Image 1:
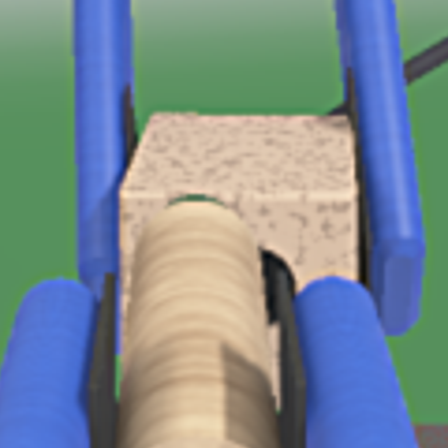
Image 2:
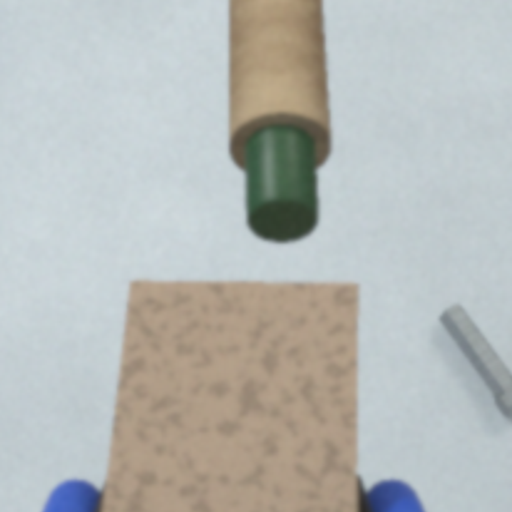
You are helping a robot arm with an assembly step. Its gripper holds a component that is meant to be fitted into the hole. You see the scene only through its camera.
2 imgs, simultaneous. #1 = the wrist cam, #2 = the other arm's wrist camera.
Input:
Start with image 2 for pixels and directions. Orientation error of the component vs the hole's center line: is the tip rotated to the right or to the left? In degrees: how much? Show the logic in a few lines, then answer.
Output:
Tip at (282, 221)
20 mm back along its center line: (277, 73)
If it were straight, that would be at (289, 72)
The difference has a component of 11.8 px to the left
At about 9.44 px/mm, that's 11.8 / 9.44 = 1.3 mm
Its tail end leans asin(1.3 / 20) = 4° that way, so its tip points to the right
So: right, 4°

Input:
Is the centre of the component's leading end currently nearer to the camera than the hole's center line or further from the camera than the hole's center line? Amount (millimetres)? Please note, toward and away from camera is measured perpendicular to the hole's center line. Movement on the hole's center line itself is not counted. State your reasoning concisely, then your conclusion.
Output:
Image 2: tip at (282, 221), hole at (233, 329)
Image 1: tip at (195, 233), hole at (254, 287)
Let g be the gap along the axis, d the offset away from image 2's camera, and s the offset to the right in image 2
s ≈ 4.2 mm
In image 2 it looks 10.8 mm out along the axis: 0.84 g - 0.55 d + 0.01 s = 10.8
In image 1 it looks -4.0 mm out along the axis: 0.28 g + 0.94 d + 0.19 s = -4.0
Solving: g = 7.9 mm, d = -7.5 mm
So: nearer, 7.5 mm
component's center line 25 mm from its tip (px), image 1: (196, 319)
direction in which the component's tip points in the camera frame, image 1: [-0.01, -0.16, 0.99]
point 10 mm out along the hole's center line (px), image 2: (239, 248)
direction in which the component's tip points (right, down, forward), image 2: [0.01, 0.84, -0.55]
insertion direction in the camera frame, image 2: [-0.06, 0.84, -0.54]
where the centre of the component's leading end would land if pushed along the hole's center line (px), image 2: (279, 288)
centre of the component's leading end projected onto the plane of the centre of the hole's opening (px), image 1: (201, 211)

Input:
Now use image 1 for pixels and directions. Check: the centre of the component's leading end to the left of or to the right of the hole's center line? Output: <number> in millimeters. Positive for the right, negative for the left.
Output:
-6.0
